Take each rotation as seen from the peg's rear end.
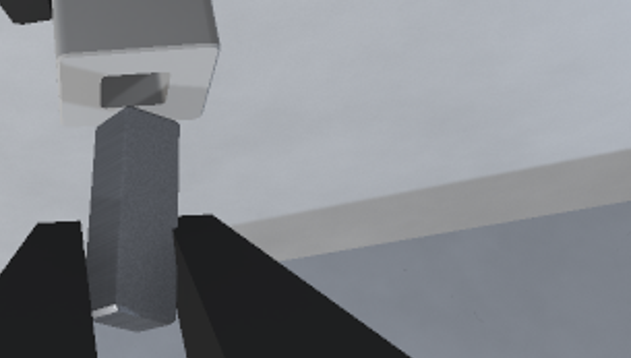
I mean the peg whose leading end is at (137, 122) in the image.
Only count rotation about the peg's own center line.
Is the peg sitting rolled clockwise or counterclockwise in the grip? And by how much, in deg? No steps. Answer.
29 deg clockwise
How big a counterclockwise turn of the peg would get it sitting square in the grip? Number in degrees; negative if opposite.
29
